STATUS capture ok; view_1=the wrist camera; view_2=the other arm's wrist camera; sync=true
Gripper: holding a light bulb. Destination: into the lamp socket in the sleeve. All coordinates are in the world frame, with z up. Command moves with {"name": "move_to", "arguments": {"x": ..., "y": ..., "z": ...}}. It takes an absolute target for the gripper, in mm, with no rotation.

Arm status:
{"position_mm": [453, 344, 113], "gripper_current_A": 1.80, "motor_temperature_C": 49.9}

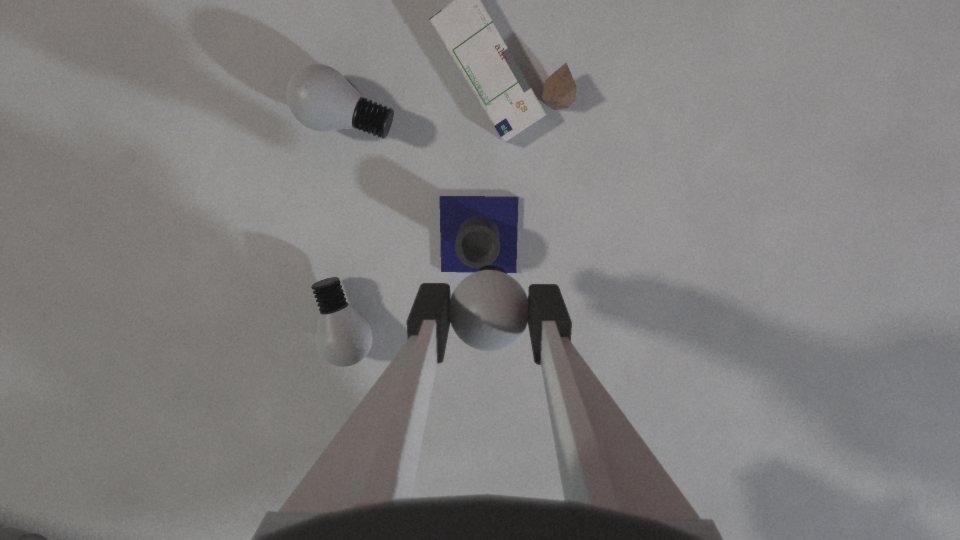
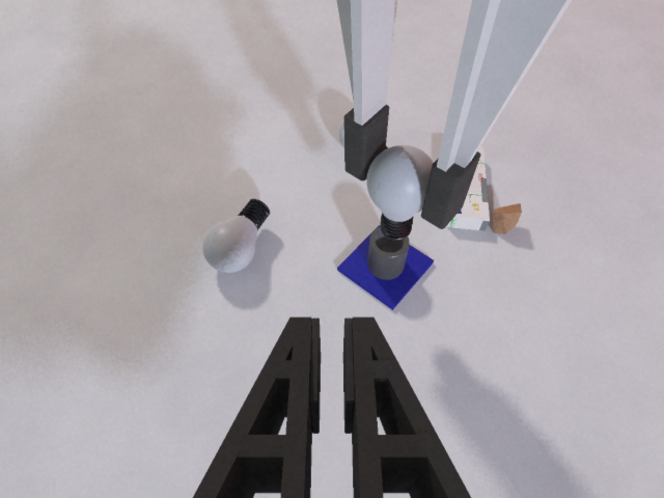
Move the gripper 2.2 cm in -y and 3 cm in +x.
{"name": "move_to", "arguments": {"x": 483, "y": 322, "z": 113}}
